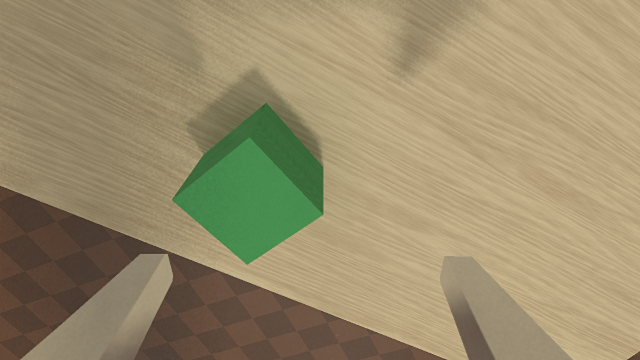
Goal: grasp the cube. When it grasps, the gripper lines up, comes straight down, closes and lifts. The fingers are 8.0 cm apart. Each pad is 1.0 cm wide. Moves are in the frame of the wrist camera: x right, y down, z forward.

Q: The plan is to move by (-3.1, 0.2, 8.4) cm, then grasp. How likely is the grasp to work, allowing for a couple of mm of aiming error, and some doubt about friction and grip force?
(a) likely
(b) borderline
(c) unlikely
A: c
